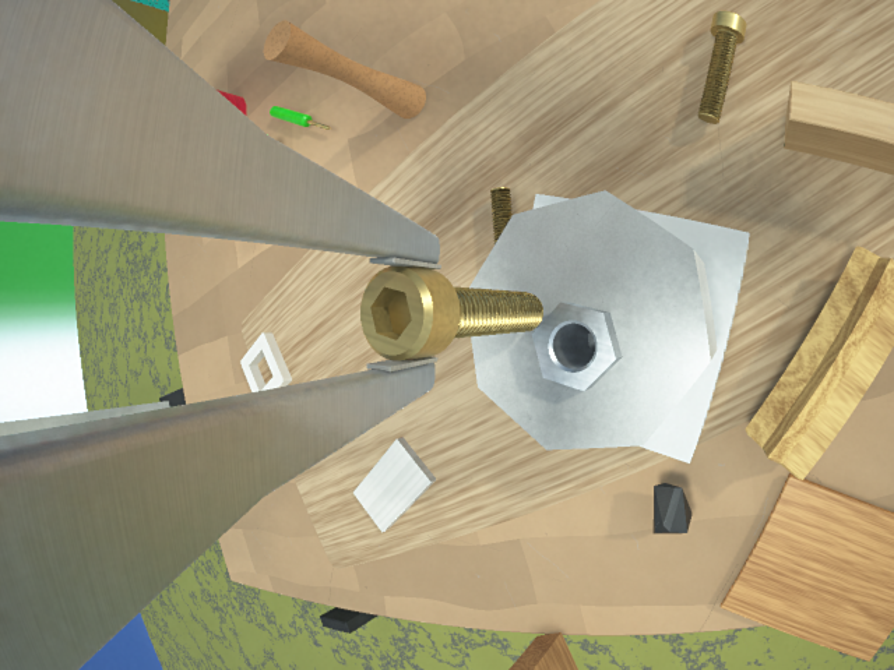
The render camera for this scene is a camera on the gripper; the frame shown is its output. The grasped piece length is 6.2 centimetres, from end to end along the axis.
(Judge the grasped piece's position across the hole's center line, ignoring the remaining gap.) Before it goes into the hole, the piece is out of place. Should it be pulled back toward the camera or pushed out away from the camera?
Pulled back
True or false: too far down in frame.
False
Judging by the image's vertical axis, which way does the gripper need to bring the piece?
Down
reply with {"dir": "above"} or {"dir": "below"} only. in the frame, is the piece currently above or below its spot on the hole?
{"dir": "above"}
